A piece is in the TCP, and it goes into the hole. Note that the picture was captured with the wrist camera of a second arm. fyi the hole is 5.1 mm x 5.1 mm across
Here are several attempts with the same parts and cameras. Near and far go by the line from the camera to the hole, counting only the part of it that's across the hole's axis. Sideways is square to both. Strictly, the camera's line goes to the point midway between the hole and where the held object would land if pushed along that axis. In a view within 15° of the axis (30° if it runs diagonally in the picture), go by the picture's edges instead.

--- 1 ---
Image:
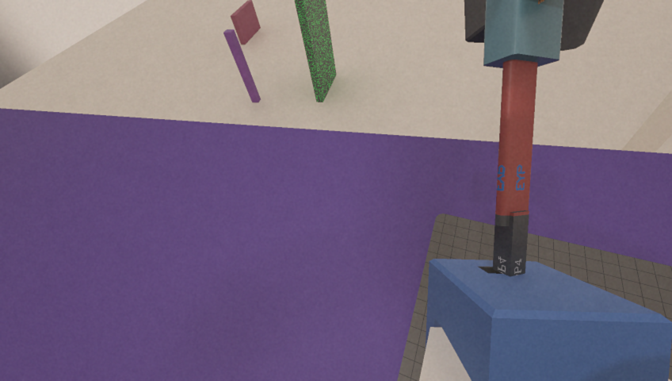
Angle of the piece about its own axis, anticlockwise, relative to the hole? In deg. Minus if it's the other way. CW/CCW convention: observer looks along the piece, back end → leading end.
+20.0
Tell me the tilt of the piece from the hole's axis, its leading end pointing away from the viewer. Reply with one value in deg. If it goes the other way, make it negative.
+4.9
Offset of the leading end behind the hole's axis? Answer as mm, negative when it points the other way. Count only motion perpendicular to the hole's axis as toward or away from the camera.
-1
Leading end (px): [508, 271]
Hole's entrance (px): [493, 269]

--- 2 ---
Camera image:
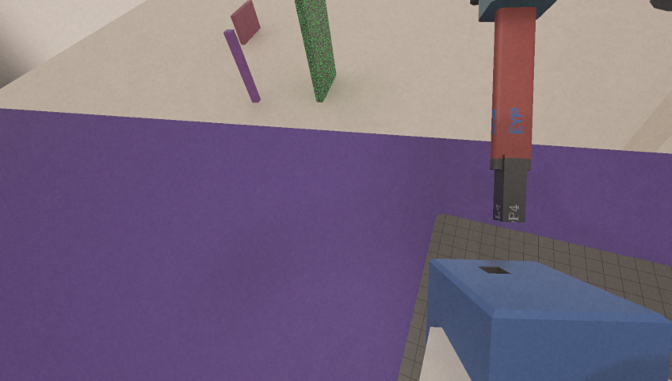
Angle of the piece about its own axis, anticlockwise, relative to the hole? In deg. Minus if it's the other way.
-4.7
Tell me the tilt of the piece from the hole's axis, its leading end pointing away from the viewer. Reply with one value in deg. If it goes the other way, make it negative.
-2.0
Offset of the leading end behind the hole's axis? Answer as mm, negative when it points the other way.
-4
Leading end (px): [508, 221]
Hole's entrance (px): [493, 269]

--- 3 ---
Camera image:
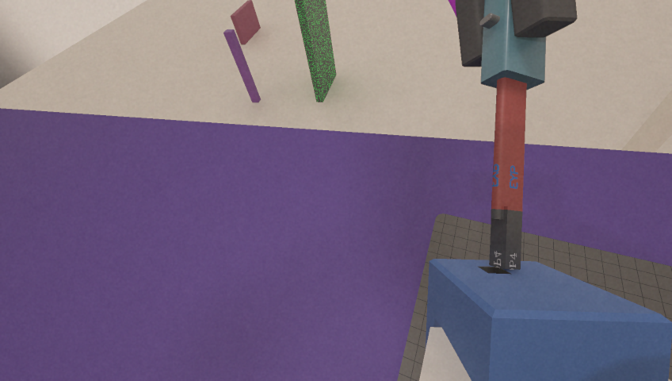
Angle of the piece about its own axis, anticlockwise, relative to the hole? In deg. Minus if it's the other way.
+17.2
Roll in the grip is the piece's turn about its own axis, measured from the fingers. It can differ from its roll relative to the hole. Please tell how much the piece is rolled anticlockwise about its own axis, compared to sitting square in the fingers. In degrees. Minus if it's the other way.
+0.2
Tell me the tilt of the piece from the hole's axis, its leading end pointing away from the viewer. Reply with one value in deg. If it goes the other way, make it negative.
-8.5
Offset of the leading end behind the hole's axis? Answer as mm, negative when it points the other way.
+1
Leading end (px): [504, 267]
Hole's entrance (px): [493, 269]
